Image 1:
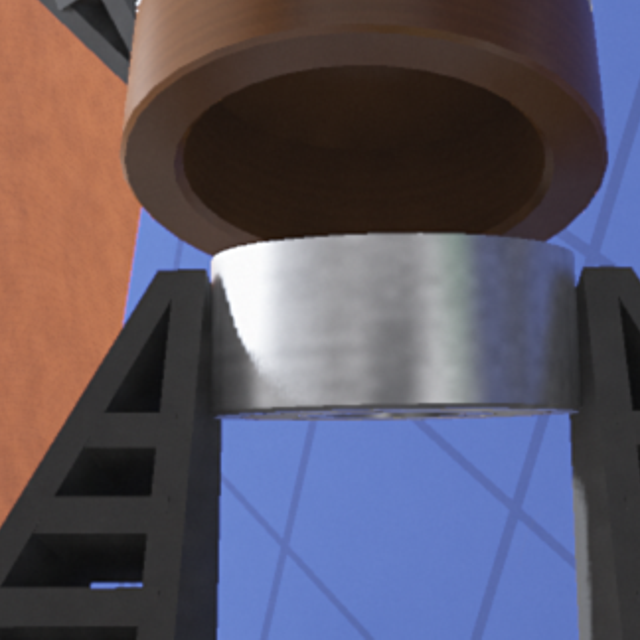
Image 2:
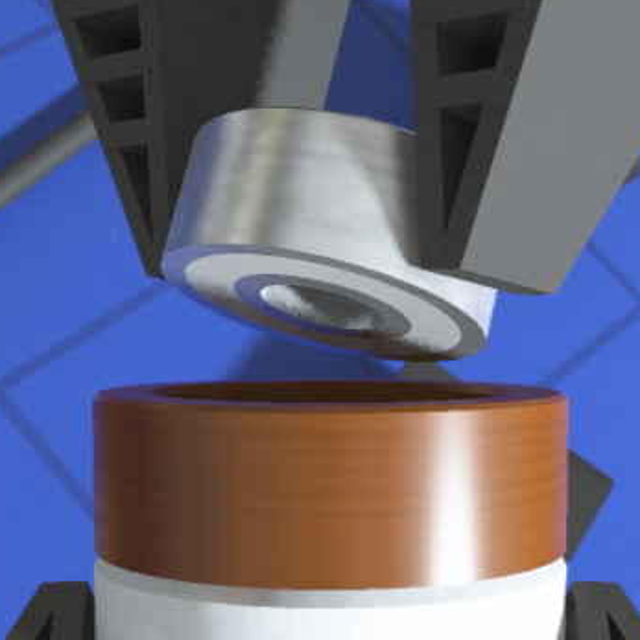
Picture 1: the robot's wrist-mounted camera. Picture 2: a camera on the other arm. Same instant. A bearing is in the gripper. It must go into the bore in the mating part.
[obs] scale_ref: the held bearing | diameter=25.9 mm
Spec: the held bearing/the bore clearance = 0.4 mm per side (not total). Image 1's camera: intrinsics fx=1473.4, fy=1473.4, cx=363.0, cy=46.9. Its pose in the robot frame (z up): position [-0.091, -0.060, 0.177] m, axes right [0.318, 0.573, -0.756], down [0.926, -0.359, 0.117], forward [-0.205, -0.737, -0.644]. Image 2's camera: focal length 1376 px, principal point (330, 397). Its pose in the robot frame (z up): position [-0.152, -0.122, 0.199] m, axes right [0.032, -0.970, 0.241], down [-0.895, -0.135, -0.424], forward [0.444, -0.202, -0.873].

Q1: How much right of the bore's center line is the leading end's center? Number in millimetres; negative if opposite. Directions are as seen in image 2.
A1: -1
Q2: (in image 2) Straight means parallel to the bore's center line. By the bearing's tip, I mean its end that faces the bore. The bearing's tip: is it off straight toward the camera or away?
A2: Toward, by 16°.
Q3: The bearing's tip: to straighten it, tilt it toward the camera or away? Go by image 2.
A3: Away, by 16°.
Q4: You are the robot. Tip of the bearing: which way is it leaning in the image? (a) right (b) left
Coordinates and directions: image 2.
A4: b
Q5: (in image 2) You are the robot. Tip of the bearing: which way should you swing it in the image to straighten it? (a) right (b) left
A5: a
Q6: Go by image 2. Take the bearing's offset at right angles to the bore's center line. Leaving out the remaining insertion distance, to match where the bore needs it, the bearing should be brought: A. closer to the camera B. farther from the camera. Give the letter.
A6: A
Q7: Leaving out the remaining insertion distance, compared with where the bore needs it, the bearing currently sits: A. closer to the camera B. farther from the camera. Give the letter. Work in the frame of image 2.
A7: B
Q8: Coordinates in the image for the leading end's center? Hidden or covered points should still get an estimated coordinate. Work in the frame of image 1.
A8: (393, 260)
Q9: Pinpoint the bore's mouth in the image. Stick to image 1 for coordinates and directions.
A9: (363, 175)
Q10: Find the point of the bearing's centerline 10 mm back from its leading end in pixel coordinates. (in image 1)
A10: (395, 404)
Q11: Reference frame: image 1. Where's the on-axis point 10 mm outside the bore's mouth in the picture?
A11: (363, 298)
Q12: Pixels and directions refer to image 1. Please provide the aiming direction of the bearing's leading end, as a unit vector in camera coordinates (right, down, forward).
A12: [-0.01, -0.96, 0.27]
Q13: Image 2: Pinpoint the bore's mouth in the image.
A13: (330, 390)
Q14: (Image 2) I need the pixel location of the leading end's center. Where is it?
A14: (322, 308)
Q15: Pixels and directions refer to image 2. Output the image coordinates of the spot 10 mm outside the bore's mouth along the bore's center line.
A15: (330, 259)
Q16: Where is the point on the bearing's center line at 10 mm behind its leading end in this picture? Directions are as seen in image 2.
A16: (351, 190)
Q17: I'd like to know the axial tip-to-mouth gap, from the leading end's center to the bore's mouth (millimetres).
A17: 6 mm
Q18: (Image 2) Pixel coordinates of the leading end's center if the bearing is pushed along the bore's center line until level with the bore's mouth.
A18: (322, 388)
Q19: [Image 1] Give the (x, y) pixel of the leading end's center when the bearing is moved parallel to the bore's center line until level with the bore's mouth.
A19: (392, 185)
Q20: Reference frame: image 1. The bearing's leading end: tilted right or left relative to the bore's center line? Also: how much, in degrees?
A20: left, 1°
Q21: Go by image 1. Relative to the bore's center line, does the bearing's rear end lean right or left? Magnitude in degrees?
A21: right, 1°
